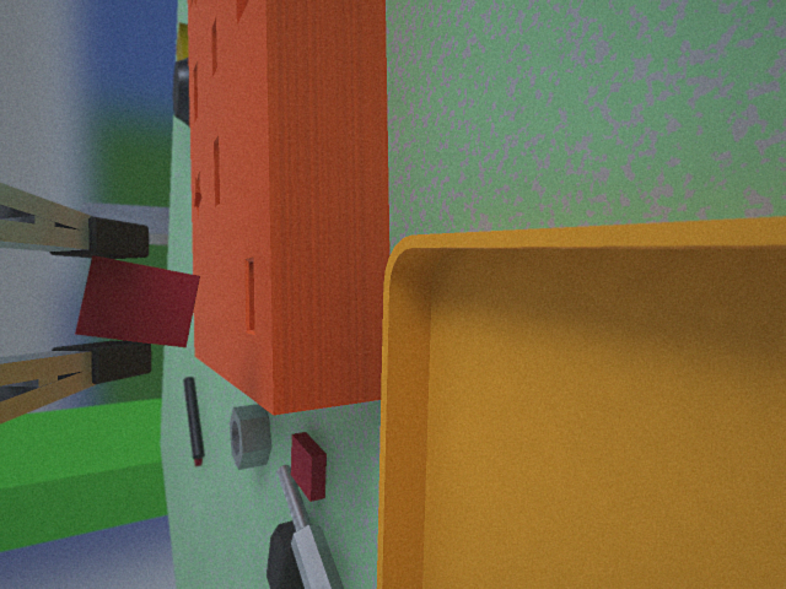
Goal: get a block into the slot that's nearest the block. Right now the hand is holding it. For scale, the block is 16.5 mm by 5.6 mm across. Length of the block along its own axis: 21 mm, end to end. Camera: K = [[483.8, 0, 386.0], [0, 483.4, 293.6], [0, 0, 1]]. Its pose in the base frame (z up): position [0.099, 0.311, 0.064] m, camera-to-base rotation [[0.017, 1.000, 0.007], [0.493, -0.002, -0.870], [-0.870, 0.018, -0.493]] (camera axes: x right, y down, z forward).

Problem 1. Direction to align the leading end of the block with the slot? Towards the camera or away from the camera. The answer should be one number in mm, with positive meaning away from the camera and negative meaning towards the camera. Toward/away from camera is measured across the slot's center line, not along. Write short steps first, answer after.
Leading end at [191, 311], slot at [249, 296]
Gap along the axis ≈ 16.3 mm
Pushed straight in, it lands at [262, 309]
Its miss has a component of 12.1 px towards the camera
Scale that way ≈ 1.0 px/mm
Offset = 12.1 / 1.0 = 12.1 mm
Answer: 12.1
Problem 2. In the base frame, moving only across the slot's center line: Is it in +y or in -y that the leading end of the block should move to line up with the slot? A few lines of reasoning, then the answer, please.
Move down in the image ≈ -3.5 mm, along [1.00, 0.02, 0.00]
Move away from the camera ≈ 12.1 mm, along [0.02, -1.00, 0.00]
y: -3.5 × 0.02 + 12.1 × -1.0 = -12.2 mm
Answer: -y
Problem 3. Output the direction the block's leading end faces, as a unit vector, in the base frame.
[0.20, -0.01, -0.98]
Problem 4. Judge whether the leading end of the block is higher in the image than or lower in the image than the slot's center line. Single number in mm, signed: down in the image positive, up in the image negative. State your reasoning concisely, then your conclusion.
Leading end at [191, 311], slot at [249, 296]
Gap along the axis ≈ 16.3 mm
Pushed straight in, it lands at [262, 309]
Its miss has a component of 13.4 px down in the image
Scale that way ≈ 3.87 px/mm
Offset = 13.4 / 3.87 = 3.5 mm
Answer: 3.5
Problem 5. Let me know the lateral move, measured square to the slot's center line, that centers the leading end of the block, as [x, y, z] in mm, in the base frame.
[-3.2, -12.2, 0.0]
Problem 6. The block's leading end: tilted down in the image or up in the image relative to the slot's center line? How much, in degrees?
12 degrees down
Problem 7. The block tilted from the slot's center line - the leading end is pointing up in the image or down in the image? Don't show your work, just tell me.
down
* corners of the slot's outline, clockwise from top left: [245, 261], [252, 260], [254, 332], [246, 330]
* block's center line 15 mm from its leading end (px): [118, 299]
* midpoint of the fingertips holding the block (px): [129, 299]
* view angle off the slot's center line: 76 degrees
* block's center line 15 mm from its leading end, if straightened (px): [117, 313]
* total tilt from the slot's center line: 12 degrees
